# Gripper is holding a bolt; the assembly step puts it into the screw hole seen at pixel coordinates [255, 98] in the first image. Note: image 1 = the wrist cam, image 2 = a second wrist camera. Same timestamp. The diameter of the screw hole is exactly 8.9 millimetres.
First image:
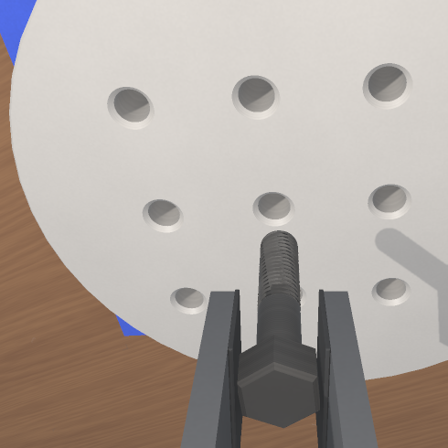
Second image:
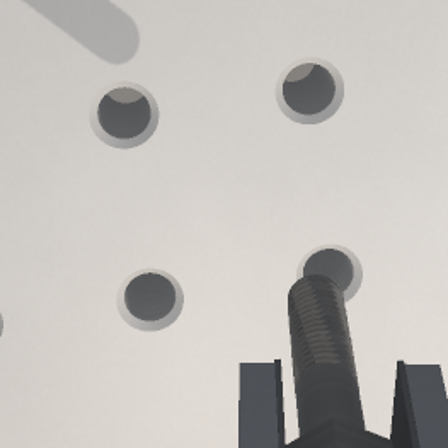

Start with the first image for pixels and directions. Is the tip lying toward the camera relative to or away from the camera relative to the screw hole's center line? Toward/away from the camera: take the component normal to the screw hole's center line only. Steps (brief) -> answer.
The first image: tip at [279, 245], screw hole at [255, 98]
The second image: tip at [315, 298], screw hole at [329, 275]
Let g be the gap along the axis, d the offset away from the first image's camera, and s the offset to the right in the first image
s ≈ 9.8 mm
In the first image it looks 28.2 mm out along the axis: 0.47 g + 0.88 d - 0.06 s = 28.2
In the second image it looks 2.1 mm out along the axis: 0.4 g - 0.8 d - 0.44 s = 2.1
Solving: g = 39.4 mm, d = 11.7 mm
So: away
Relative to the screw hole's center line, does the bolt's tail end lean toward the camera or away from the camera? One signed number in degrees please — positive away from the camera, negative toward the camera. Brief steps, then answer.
If it were straight, the bolt would be seen about 40° from end-on
It's seen about 32° from end-on
Its tail end leans 40 - 32 = 8° toward the camera, so its tip points away from the camera
So: -8
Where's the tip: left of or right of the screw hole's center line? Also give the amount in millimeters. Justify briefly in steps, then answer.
Tip at [279, 245], screw hole at [255, 98]
Gap along the axis ≈ 39.5 mm
Pushed straight in, it lands at [289, 145]
Its miss has a component of 39.8 px right
Scale that way ≈ 4.08 px/mm
Offset = 39.8 / 4.08 = 9.8 mm
So: right, 9.8 mm
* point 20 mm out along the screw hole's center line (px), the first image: [247, 142]
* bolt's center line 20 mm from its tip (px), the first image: [279, 303]
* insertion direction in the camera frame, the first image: [0.07, -0.68, 0.73]
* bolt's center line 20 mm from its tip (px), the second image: [325, 380]
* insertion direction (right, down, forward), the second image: [-0.06, -0.22, 0.97]
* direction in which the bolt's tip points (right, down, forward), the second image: [0.01, -0.35, 0.94]
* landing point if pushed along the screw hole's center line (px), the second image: [283, 206]
